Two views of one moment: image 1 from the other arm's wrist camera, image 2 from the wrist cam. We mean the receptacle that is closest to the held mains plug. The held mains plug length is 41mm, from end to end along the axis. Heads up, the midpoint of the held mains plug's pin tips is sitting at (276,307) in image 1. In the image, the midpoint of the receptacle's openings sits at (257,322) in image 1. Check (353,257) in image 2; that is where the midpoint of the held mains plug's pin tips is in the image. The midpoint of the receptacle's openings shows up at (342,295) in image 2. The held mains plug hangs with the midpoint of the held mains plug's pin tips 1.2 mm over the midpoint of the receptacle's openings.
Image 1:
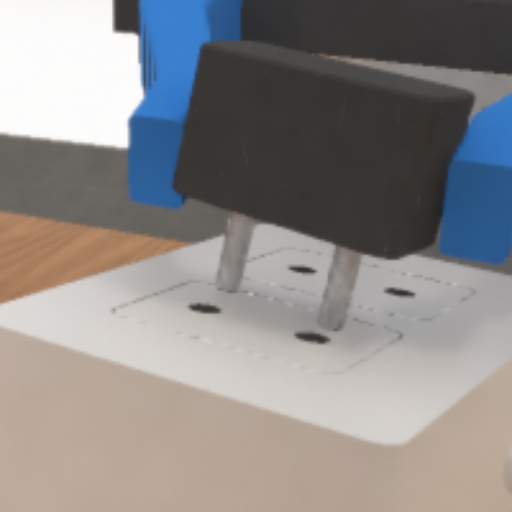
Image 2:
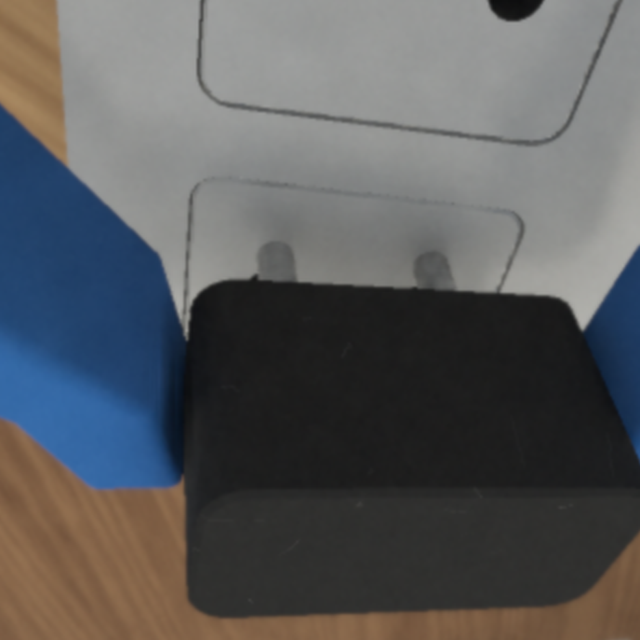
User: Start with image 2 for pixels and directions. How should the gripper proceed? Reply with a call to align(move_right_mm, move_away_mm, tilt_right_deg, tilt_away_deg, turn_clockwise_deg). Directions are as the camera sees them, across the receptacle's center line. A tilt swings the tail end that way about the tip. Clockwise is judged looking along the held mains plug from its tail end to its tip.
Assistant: align(-1.7, 7.0, -5, -1, -1)
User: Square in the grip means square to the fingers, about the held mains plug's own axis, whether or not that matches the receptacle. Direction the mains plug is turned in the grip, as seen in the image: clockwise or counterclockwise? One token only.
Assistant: clockwise
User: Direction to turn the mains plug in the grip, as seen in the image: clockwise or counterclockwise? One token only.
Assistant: counterclockwise
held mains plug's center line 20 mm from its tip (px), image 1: (304,193)
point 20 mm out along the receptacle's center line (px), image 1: (274,203)
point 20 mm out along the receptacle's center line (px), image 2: (351,418)
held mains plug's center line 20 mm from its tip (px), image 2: (381,383)
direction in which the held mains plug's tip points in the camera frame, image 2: [-0.13, -0.75, 0.65]
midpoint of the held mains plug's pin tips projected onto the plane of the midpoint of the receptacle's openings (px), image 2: (352,251)
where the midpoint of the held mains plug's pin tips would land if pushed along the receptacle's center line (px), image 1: (275,314)
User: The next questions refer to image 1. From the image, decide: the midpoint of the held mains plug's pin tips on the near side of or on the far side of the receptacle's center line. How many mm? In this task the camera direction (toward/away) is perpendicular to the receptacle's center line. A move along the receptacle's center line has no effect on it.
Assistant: 6.7 mm to the far side
